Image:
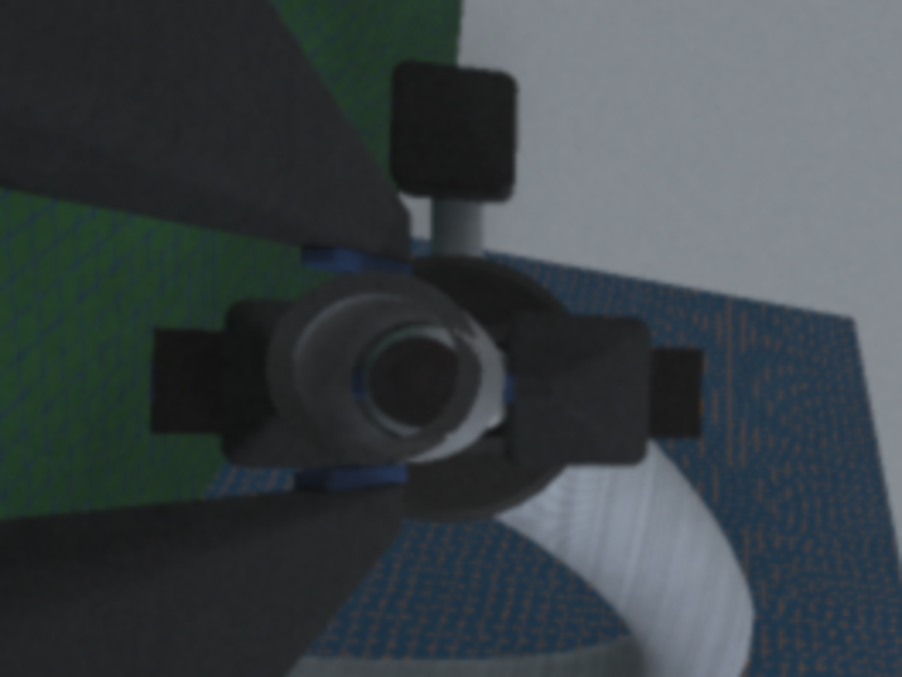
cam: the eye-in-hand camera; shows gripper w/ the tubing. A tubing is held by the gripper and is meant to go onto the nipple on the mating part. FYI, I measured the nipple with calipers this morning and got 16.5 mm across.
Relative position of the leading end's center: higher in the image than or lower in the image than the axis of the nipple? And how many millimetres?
Higher, 0.1 mm

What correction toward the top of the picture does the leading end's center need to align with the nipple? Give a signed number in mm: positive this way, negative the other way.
-0.1
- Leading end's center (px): (418, 381)
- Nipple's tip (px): (419, 381)
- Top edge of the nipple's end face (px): (419, 336)
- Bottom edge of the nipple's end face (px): (419, 427)
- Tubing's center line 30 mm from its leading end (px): (381, 369)
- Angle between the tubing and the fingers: 16°
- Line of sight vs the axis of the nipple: 8°

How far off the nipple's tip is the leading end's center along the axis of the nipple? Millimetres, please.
Hard to tell from nearly end-on: roughly 0 to 10 mm. A look from the side would settle it.
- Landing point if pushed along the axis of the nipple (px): (419, 381)
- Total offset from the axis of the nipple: 0.1 mm
